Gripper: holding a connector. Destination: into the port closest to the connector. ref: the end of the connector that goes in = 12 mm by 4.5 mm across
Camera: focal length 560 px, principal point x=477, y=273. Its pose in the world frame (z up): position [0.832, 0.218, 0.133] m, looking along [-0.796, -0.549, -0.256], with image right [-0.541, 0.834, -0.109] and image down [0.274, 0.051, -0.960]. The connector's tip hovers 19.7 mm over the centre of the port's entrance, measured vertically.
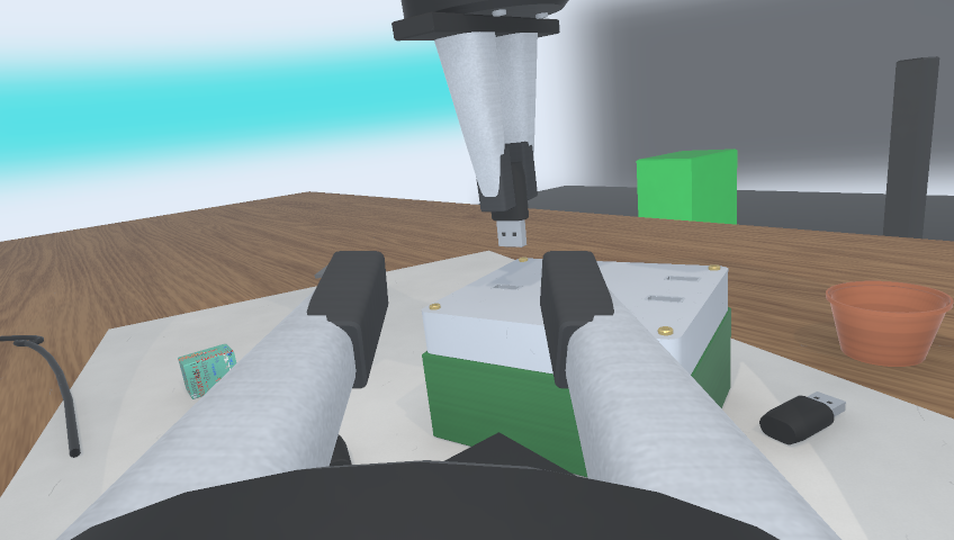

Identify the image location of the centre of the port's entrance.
x=506, y=287
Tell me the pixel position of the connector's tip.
x=512, y=245
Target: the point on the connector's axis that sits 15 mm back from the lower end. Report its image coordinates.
x=509, y=212
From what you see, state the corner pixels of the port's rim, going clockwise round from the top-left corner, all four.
x=492, y=287, x=497, y=284, x=520, y=286, x=515, y=289
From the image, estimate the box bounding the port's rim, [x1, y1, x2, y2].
[492, 284, 520, 289]
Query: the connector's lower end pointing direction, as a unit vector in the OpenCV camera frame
[0.10, 0.96, 0.26]
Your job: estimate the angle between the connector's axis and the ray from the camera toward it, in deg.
77.5°
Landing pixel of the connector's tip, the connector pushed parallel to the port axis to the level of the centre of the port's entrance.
x=516, y=288
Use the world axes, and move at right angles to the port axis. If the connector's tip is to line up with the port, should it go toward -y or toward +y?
-y
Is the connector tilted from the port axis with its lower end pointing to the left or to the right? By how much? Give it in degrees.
left, 0.4°
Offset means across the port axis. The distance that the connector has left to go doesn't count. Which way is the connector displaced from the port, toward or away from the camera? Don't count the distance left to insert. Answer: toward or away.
toward
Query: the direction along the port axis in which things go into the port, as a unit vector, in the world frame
[0.00, 0.00, -1.00]
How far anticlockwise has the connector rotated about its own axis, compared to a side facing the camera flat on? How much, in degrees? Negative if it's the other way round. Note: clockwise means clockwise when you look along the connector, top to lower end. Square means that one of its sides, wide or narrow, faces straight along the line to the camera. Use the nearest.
-30.5
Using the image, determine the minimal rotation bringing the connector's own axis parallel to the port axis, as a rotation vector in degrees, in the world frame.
[0, 0, 0]
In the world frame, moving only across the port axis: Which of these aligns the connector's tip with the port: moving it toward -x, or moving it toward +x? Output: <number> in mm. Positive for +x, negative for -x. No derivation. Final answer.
-0.7
